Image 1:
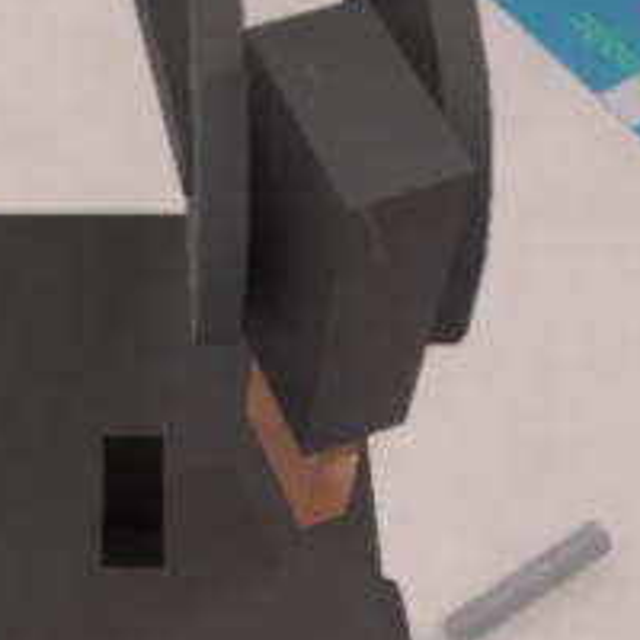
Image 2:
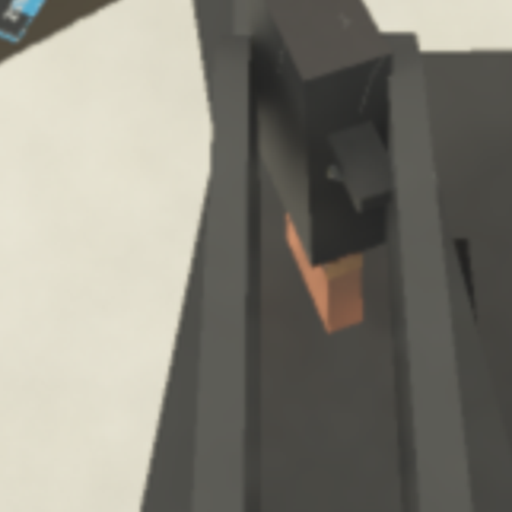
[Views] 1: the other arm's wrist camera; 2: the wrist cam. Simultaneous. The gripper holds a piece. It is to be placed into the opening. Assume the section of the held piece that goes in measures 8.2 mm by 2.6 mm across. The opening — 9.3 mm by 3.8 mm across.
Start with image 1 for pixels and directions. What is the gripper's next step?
Tilt the piece's tail end 4° away from the camera, pivoting on its tip. Twist it 21° clockwise, as seen from its tail end. Shift the piece 9 mm left and 1 mm toward the camera. Then slide it straight in.
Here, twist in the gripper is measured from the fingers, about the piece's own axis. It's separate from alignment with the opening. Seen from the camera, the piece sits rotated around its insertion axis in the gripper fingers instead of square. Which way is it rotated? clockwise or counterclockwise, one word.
counterclockwise
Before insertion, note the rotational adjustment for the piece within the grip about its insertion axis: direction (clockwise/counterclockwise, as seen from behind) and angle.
Clockwise, 21°
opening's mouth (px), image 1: (132, 499)
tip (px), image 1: (294, 464)
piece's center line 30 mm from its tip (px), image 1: (352, 122)
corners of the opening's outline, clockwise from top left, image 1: (102, 435), (163, 435), (164, 568), (100, 568)
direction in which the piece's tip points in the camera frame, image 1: [0.00, 0.56, 0.83]
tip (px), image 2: (324, 282)
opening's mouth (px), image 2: (449, 296)
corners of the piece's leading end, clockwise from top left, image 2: (290, 244), (320, 233), (359, 321), (328, 332)
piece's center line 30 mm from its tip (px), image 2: (315, 19)
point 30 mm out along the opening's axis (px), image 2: (469, 70)
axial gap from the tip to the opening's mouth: 3 mm
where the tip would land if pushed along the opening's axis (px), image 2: (324, 301)
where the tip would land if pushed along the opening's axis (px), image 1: (290, 493)
